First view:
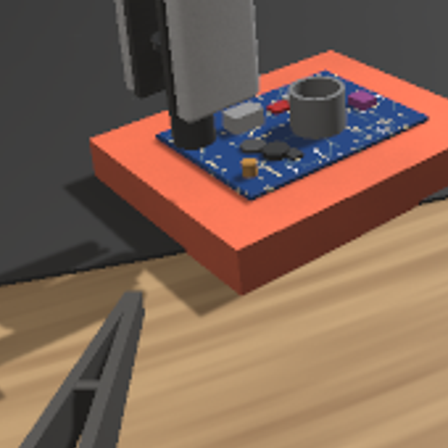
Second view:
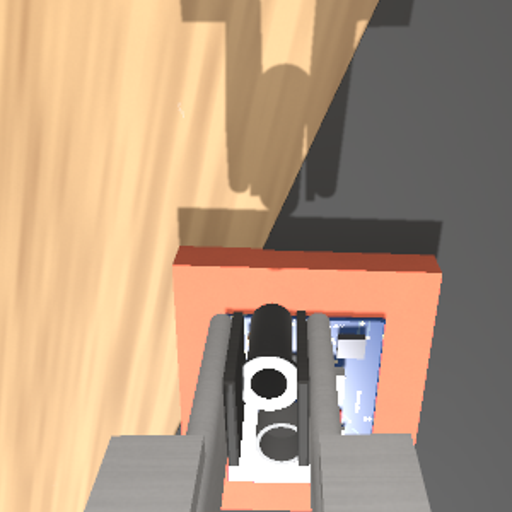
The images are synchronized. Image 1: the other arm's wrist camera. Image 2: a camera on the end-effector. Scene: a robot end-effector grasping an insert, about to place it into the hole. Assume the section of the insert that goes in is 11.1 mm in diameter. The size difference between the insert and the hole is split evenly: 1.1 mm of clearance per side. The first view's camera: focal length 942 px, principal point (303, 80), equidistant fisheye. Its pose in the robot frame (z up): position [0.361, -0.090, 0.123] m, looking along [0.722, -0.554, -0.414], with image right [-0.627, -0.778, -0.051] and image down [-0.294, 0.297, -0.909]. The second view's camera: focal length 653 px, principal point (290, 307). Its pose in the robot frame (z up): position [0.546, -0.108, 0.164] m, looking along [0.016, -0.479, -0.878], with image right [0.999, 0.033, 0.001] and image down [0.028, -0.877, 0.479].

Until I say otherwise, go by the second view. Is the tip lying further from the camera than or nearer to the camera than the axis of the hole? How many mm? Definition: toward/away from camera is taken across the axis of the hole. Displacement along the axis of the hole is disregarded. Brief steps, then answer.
The second view: tip at (271, 321), hole at (281, 444)
The first view: tip at (194, 139), hole at (316, 87)
Let g be the gap along the axis, d the offset away from the second view's camera, and s the offset to the right in the second view
s ≈ -3.7 mm
In the second view it looks -32.0 mm out along the axis: 0.65 g + 0.76 d + 0.01 s = -32.0
In the first view it looks -11.5 mm out along the axis: 0.91 g + 0.26 d + 0.33 s = -11.5
Solving: g = 1.0 mm, d = -42.9 mm
Answer: nearer, 42.9 mm

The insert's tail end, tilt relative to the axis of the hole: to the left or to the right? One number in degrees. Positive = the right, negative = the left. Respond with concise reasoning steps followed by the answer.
Tip at (271, 321)
20 mm back along its center line: (269, 363)
If it were straight, that would be at (269, 363)
The difference has a component of 0.0 px to the right
At about 4.17 px/mm, that's 0.0 / 4.17 = 0.0 mm
Its tail end leans asin(0.0 / 20) = 0° that way
Answer: 0

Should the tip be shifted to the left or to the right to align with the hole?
right

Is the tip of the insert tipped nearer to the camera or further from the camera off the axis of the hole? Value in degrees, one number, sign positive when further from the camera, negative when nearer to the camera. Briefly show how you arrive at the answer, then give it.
If it were straight, the insert would be seen about 30° from end-on
It's seen about 30° from end-on
Its tail end leans 30 - 30 = 0°
Answer: 0
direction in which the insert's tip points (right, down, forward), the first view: [0.05, 0.91, 0.41]
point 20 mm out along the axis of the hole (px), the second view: (280, 493)
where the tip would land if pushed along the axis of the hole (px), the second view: (272, 319)
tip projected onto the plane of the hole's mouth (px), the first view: (194, 143)
